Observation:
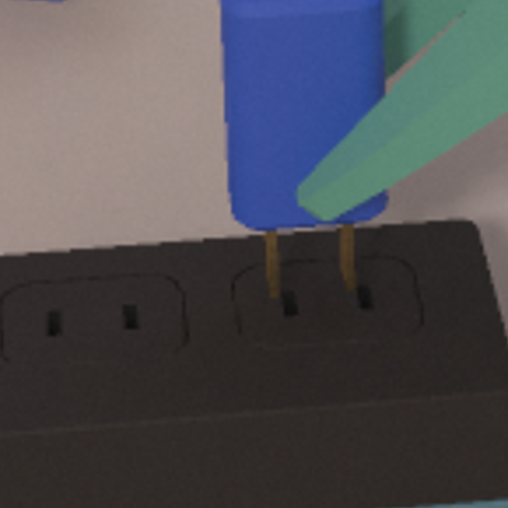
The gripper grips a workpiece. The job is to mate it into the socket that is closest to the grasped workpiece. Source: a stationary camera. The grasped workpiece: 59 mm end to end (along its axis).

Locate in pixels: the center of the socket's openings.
(327,300)

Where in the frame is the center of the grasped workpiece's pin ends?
(310,284)

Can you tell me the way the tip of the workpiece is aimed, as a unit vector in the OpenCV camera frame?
[0.02, 0.91, 0.41]

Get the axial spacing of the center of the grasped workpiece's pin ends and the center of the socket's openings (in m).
0.003

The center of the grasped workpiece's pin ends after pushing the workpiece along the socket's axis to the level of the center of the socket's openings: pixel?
(311,300)

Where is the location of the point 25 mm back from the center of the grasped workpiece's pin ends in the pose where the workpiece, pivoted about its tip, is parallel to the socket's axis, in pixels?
(307,157)

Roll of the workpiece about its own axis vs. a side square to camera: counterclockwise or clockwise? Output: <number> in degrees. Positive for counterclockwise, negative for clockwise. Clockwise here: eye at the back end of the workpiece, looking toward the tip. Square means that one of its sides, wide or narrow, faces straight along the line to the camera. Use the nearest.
5
